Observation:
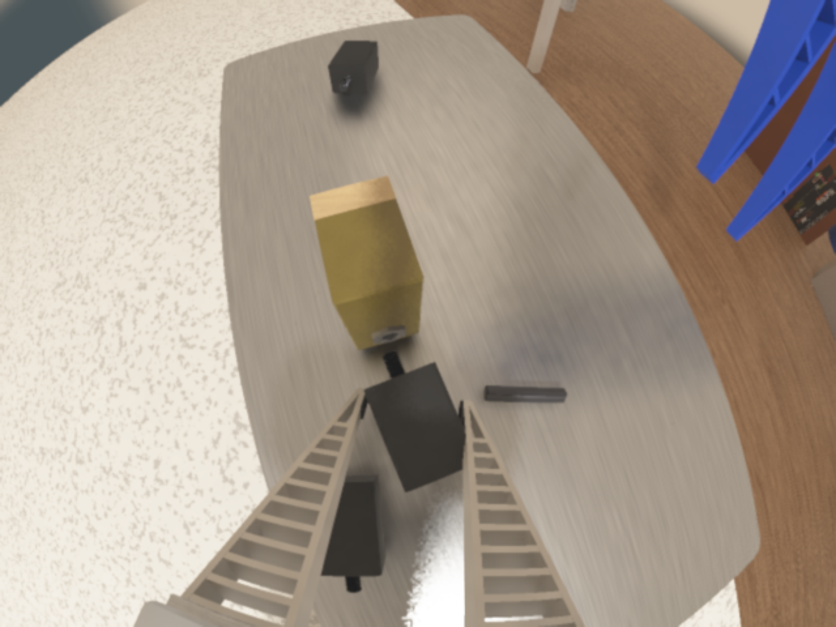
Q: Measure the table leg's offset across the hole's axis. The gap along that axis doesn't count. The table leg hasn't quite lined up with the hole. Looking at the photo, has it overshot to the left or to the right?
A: It has overshot to the left.
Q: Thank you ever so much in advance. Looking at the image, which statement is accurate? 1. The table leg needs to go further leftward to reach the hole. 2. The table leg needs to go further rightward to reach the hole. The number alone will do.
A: 2
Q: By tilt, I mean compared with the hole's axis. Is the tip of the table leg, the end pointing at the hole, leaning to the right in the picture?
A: No
